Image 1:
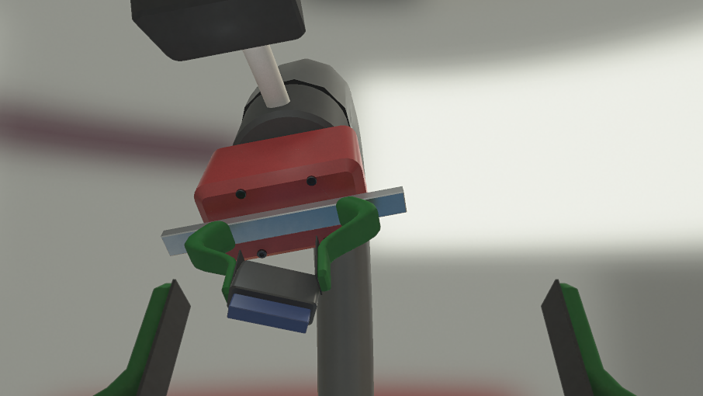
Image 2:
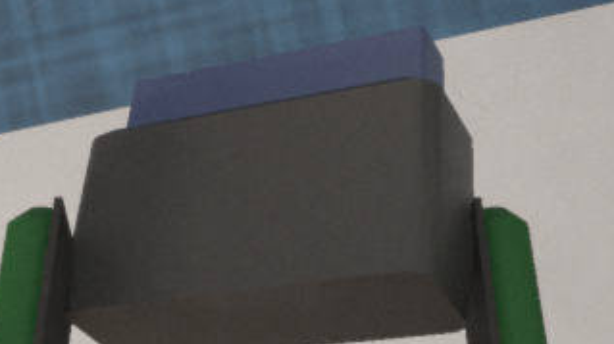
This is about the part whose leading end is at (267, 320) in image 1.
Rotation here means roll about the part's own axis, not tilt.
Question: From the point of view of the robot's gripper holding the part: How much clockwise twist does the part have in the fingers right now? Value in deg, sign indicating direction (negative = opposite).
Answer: -25
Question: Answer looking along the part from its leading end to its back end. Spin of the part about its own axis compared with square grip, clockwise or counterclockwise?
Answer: clockwise
